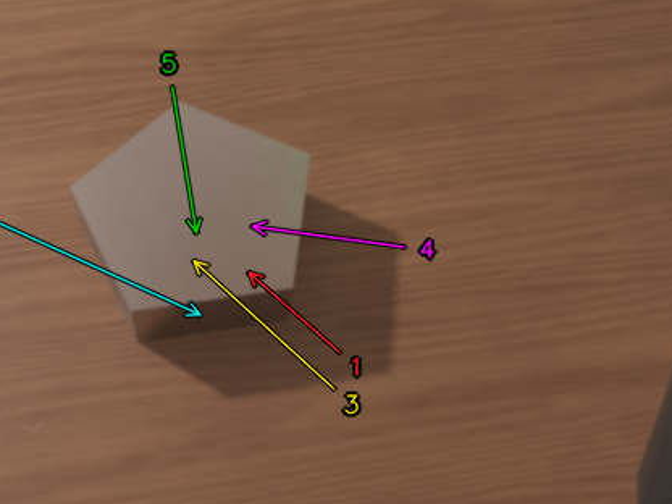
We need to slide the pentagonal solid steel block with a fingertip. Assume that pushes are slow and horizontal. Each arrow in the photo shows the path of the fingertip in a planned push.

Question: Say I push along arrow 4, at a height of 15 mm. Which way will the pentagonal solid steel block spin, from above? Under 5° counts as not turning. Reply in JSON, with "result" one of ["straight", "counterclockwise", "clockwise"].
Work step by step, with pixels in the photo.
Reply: The push goes from (404, 247) to (252, 226).
In the photo, it goes mostly left.
The center of mass is at (197, 223). Projected to the push's height, it's at (196, 215).
The push's line passes through the center of mass.
Pushing left, through the center of mass, slides it with almost no turn.
Answer: {"result": "straight"}
